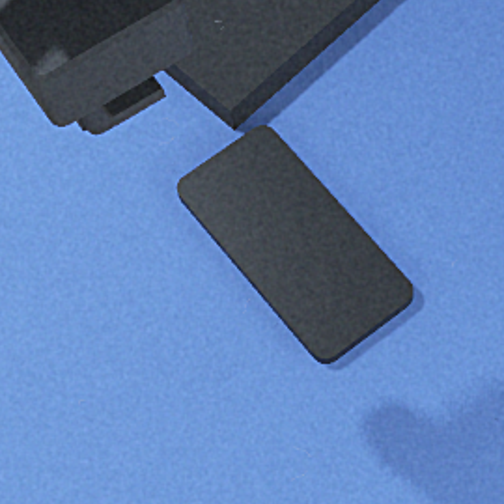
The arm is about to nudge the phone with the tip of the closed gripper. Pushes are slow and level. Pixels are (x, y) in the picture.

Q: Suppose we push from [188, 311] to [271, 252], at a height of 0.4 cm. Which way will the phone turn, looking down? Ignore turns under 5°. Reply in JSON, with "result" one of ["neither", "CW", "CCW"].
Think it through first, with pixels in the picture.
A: In the picture, it goes mostly right.
The center of mass is at [293, 240].
The push's line passes through the center of mass.
Pushing right, through the center of mass, slides it with almost no turn.
Answer: {"result": "neither"}
